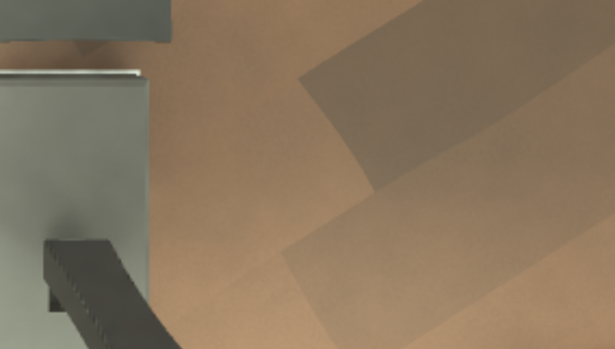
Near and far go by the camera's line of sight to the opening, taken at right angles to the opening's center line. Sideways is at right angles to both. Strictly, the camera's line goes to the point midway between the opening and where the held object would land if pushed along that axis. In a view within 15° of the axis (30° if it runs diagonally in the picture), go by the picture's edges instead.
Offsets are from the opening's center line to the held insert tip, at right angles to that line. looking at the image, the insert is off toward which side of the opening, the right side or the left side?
the right side

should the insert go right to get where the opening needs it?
no

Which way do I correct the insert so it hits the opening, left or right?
left

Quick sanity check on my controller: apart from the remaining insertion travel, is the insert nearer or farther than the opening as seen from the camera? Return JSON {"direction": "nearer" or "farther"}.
{"direction": "nearer"}

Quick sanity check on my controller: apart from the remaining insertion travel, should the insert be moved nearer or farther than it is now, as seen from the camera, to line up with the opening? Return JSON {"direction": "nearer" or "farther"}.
{"direction": "farther"}
